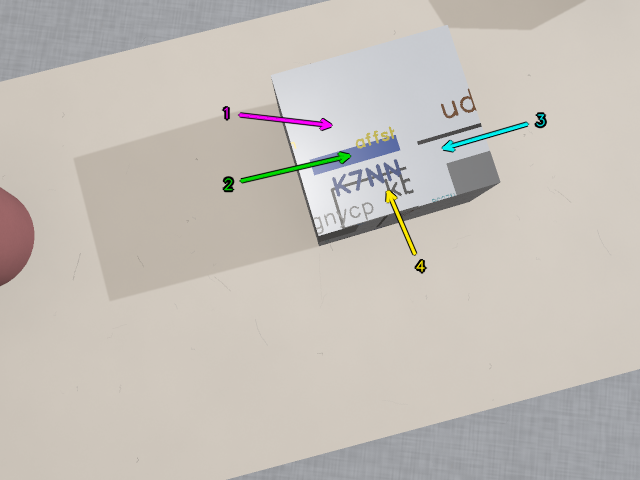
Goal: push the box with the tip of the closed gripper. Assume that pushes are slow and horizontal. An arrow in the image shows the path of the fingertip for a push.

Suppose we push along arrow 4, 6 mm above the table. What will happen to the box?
It slides along with almost no turn.

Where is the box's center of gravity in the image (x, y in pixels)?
[378, 143]
